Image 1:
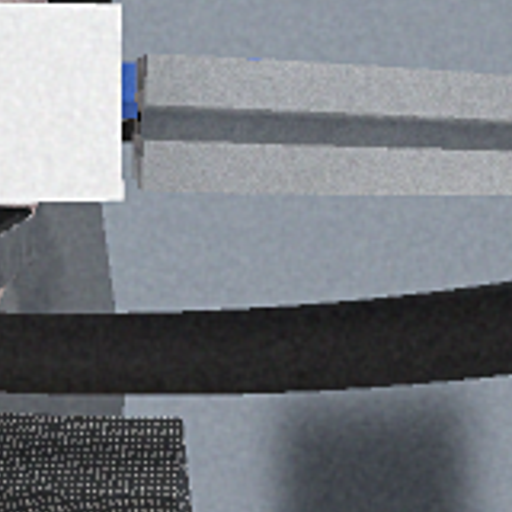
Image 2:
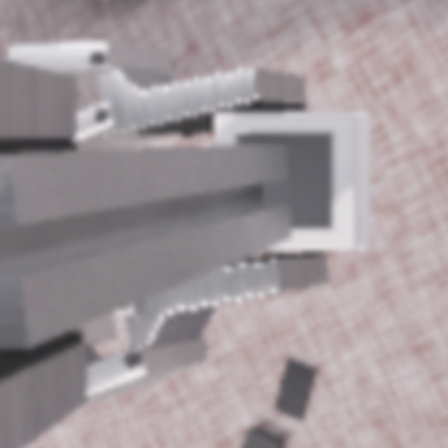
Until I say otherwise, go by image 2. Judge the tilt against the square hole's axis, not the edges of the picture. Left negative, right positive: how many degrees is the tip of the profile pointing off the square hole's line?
5°
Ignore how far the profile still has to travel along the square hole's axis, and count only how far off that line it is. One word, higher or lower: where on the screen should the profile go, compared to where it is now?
higher
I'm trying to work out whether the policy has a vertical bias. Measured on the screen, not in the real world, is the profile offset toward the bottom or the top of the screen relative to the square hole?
Bottom
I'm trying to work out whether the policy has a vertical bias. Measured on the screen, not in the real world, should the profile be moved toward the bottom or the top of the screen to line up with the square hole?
Top
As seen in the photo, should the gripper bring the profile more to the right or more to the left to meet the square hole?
It should bring it more to the right.
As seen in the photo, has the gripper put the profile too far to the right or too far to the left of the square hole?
It has put it too far to the left.
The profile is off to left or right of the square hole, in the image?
Left
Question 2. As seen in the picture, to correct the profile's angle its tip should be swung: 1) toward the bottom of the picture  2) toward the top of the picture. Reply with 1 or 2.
1
